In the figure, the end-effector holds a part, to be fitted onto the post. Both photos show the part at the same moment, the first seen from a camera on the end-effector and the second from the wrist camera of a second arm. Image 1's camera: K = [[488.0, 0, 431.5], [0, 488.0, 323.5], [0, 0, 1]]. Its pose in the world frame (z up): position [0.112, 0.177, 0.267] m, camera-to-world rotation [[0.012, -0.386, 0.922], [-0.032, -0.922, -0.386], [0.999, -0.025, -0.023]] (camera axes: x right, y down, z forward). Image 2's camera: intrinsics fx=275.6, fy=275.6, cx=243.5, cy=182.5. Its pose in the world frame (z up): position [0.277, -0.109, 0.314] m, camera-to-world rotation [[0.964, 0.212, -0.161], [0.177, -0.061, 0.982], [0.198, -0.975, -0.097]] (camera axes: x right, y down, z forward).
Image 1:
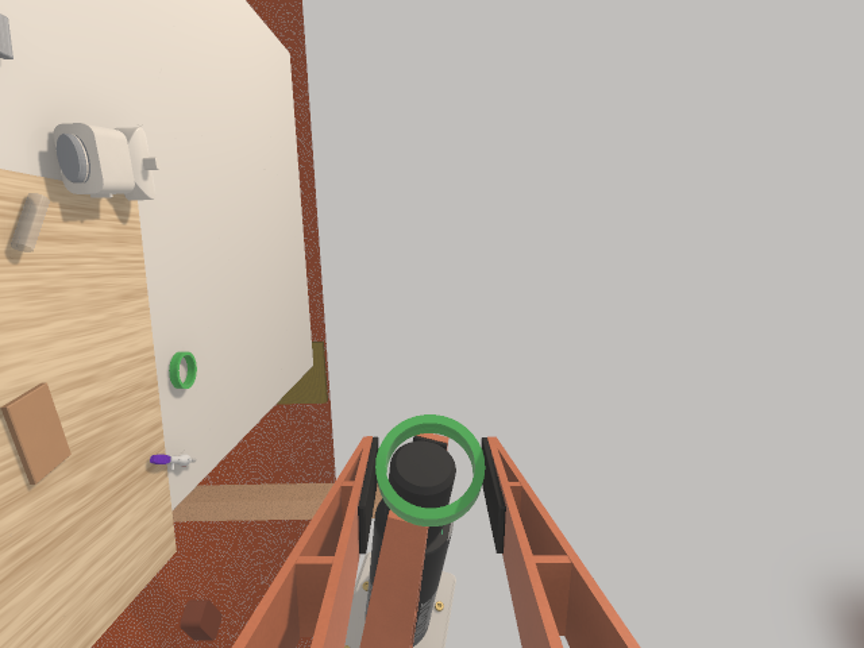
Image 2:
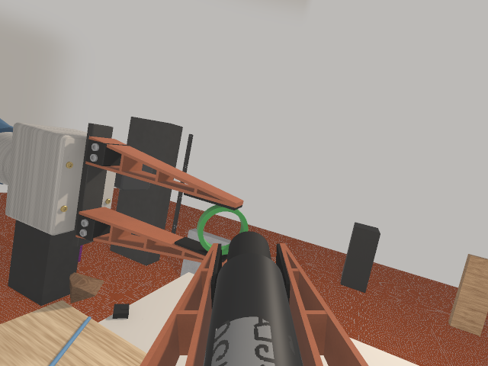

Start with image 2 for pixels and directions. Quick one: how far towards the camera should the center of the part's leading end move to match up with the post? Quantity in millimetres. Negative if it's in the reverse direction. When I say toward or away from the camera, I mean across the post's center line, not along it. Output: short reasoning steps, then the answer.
Image 2: leading end at (223, 231), post at (248, 248)
Image 1: leading end at (430, 472), post at (423, 463)
Let g be the gap along the axis, d the offset away from image 2's camera, and s the offset to the right in image 2
s ≈ -16.8 mm
In image 2 it looks 11.7 mm out along the axis: 0.47 g - 0.88 d - 0.09 s = 11.7
In image 1 it looks -2.6 mm out along the axis: 0.64 g + 0.01 d + 0.77 s = -2.6
Solving: g = 16.2 mm, d = -2.9 mm
So: -2.9
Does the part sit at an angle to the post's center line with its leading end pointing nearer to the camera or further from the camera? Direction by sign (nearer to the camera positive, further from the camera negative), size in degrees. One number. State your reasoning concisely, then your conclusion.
Leading end at (223, 231)
10 mm back along its center line: (220, 226)
If it were straight, that would be at (224, 225)
The difference has a component of 0.7 px further from the camera
At about 1.3 px/mm, that's 0.7 / 1.3 = 0.5 mm
Its tail end leans asin(0.5 / 10) = 3° that way, so its leading end points nearer to the camera
So: 3
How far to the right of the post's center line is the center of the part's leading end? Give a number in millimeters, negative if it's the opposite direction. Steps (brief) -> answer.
Leading end at (223, 231), post at (248, 248)
Gap along the axis ≈ 16.4 mm
Pushed straight on, it lands at (222, 242)
Its miss has a component of 27.1 px to the left
Scale that way ≈ 1.61 px/mm
Offset = 27.1 / 1.61 = 16.8 mm
So: -16.8
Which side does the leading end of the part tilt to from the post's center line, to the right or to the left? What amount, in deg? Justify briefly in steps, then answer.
Leading end at (223, 231)
10 mm back along its center line: (220, 226)
If it were straight, that would be at (224, 225)
The difference has a component of 4.0 px to the left
At about 1.41 px/mm, that's 4.0 / 1.41 = 2.8 mm
Its tail end leans asin(2.8 / 10) = 16° that way, so its leading end points to the right
So: Right, 16°
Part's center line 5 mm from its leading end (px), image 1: (430, 466)
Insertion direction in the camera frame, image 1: [-0.12, 0.81, 0.57]
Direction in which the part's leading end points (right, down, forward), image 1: [-0.02, 0.63, 0.77]
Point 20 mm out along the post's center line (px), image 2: (248, 234)
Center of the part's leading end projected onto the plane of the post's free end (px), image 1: (424, 502)
